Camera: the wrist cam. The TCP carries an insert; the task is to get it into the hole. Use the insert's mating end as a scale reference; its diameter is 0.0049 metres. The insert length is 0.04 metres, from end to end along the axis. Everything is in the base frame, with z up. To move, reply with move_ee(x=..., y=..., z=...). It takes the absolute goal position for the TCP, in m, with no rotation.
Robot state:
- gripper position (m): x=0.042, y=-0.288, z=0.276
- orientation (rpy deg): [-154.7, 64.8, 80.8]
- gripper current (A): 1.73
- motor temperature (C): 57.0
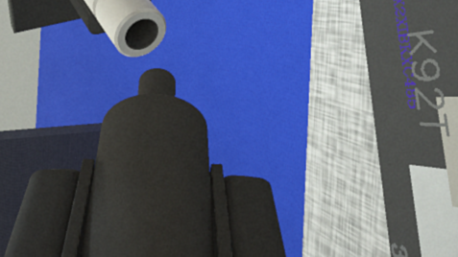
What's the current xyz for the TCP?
x=0.042, y=-0.288, z=0.276

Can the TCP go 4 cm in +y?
move_ee(x=0.042, y=-0.248, z=0.276)
